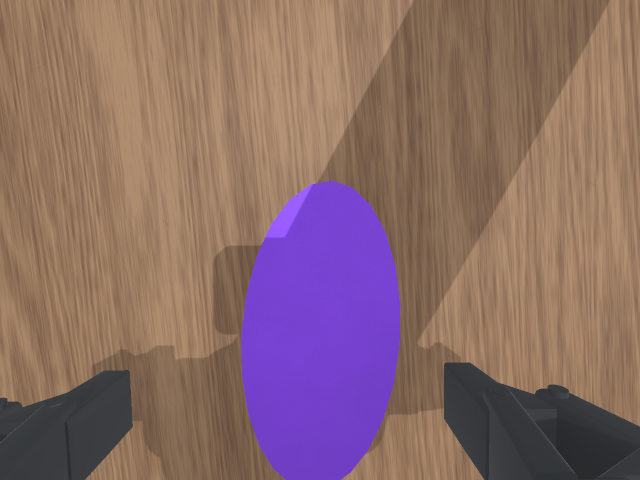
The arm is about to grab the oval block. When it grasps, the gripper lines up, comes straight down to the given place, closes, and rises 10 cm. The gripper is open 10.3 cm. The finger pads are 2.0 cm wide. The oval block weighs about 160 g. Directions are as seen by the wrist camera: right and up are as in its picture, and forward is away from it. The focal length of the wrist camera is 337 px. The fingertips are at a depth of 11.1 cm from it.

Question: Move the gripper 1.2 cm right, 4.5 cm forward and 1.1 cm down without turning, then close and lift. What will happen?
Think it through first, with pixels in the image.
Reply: Open fingertips: (211, 378) and (433, 372)
Their height above the table: 0.7 cm
Way in: clear.
The fingers overlap it by 2.2 cm from their tips.
Width at the pads: 5.9 cm
Once gripped, the pads press on it about 10° from head-on.
Weight: about 160 g
Center of mass: (320, 327), 2.5 cm horizontally from the middle of where it's gripped
The pads can hold that.
Answer: It's held firmly, and lifts cleanly.
